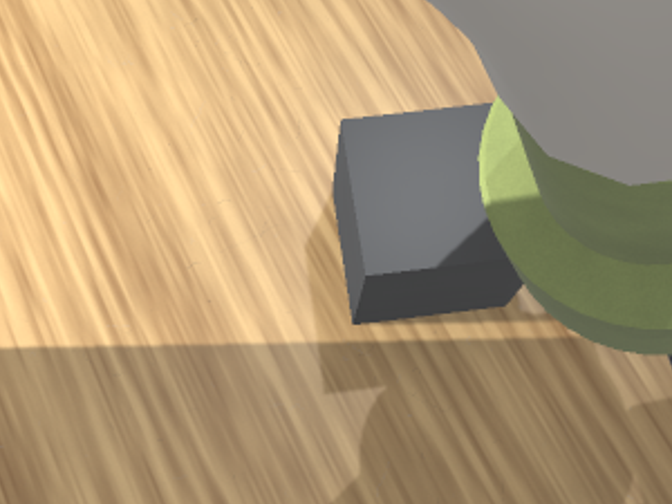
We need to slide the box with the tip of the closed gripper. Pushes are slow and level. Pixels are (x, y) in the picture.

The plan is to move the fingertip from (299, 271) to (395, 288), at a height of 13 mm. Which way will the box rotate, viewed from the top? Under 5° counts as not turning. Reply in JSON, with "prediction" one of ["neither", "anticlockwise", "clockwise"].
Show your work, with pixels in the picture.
In the picture, it goes mostly right.
The center of mass is at (428, 218). Projected to the push's height, it's at (420, 237).
The push's line passes below the center of mass.
Pushing right, below the center of mass, turns it counterclockwise.
Answer: {"prediction": "anticlockwise"}
